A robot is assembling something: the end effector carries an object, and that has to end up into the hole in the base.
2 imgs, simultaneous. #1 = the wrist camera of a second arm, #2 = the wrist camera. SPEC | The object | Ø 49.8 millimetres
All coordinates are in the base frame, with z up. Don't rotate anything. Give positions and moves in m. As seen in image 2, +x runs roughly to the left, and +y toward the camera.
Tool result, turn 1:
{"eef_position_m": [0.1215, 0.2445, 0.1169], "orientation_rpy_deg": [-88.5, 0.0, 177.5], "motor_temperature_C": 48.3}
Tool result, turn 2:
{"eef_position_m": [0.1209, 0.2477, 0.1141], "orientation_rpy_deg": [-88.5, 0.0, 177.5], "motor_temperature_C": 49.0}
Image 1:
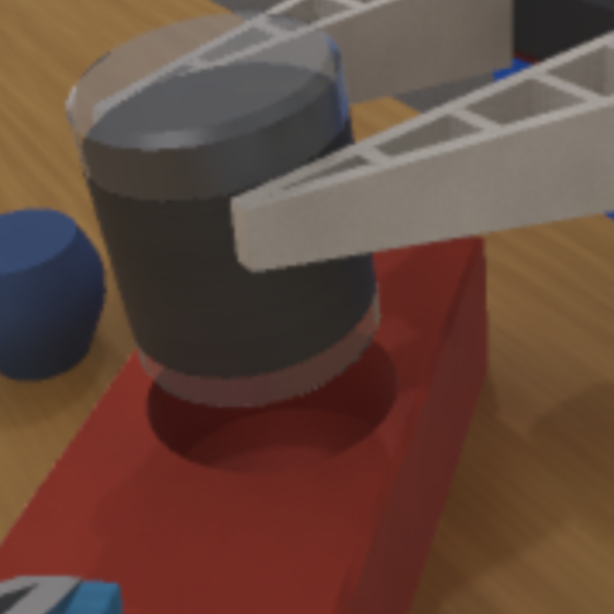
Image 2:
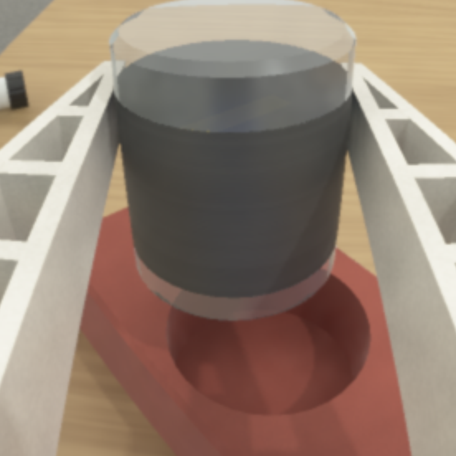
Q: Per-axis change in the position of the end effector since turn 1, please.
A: [-0.0006, 0.0032, -0.0028]

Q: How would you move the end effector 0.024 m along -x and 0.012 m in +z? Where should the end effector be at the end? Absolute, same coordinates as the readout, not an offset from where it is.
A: [0.0969, 0.2477, 0.1261]
